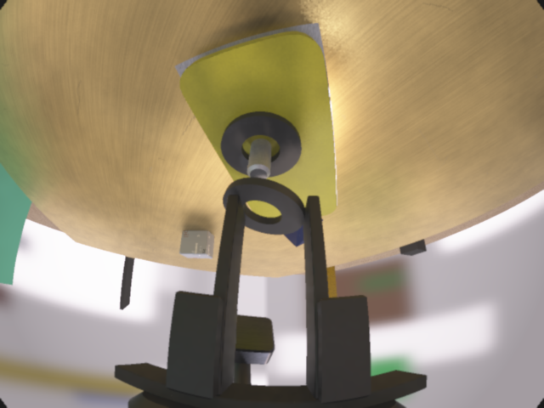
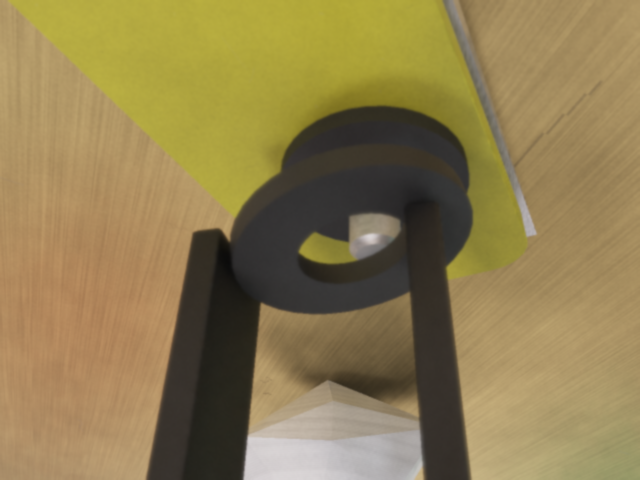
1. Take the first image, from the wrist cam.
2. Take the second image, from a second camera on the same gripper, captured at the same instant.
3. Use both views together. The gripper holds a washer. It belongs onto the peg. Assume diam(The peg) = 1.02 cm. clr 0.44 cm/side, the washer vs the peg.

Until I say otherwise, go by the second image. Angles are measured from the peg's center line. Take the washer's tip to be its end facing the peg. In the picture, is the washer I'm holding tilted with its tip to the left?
Yes
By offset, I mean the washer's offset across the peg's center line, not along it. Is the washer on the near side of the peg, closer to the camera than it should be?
Yes
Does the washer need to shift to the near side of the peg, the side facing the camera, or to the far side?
far
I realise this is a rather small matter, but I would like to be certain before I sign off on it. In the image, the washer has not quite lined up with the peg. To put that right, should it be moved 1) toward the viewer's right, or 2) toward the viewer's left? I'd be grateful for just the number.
1
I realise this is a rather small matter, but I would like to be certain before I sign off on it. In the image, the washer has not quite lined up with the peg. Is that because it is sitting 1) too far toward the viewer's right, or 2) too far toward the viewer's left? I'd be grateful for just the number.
2
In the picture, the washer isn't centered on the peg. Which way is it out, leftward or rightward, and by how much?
Leftward, 4.7 mm
